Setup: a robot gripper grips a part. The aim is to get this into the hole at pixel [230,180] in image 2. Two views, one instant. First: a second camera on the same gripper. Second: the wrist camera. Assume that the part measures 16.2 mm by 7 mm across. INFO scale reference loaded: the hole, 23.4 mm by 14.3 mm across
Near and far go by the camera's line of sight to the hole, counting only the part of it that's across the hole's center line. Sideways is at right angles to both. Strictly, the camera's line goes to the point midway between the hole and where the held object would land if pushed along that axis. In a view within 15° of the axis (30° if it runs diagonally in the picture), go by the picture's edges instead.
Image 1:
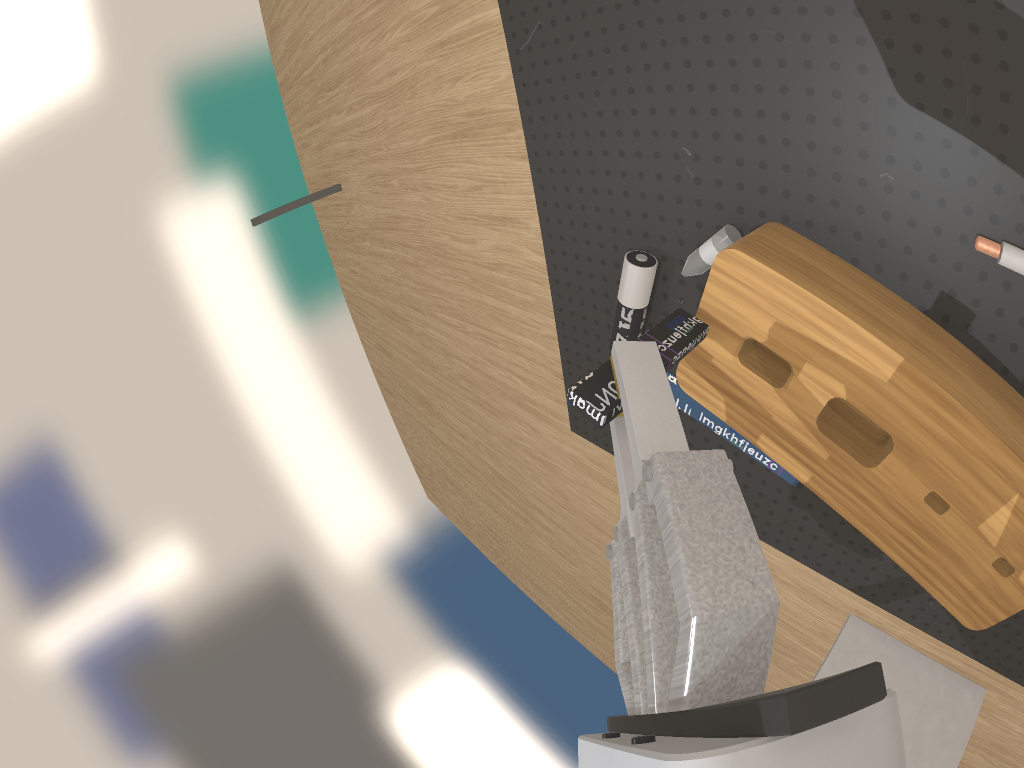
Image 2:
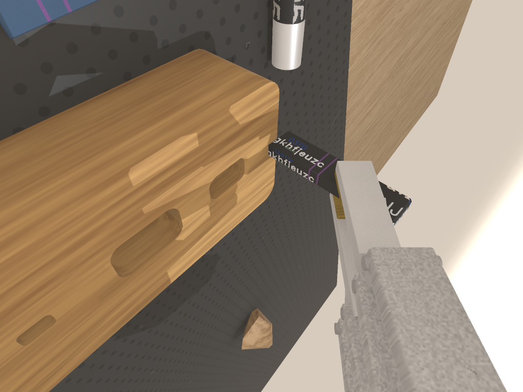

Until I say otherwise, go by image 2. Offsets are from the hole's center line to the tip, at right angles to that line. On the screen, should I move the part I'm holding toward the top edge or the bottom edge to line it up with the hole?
bottom

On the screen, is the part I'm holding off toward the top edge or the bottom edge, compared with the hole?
top

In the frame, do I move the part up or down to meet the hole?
down

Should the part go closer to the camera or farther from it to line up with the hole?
Closer

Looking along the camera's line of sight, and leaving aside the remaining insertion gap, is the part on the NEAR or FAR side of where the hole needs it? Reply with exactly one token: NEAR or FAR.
FAR

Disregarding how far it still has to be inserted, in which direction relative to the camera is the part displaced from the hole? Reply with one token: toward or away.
away
